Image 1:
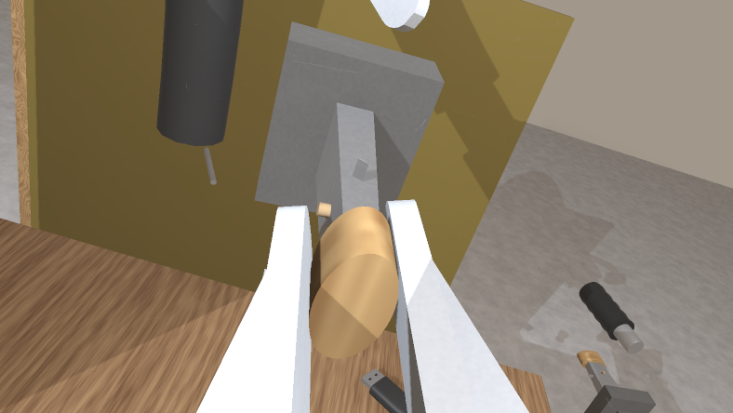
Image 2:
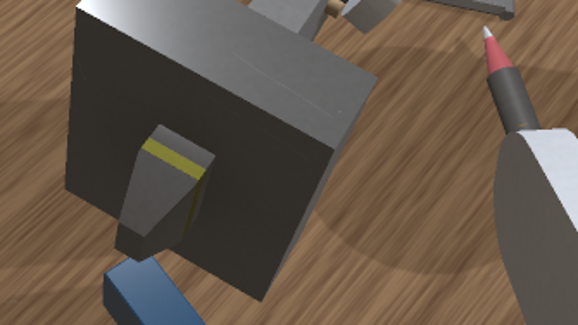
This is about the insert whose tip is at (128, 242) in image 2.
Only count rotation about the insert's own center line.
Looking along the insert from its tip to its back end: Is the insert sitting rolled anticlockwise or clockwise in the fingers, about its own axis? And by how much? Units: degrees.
anticlockwise, 18°
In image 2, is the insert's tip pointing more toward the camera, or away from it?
toward
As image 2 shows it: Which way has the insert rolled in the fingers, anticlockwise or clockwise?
anticlockwise
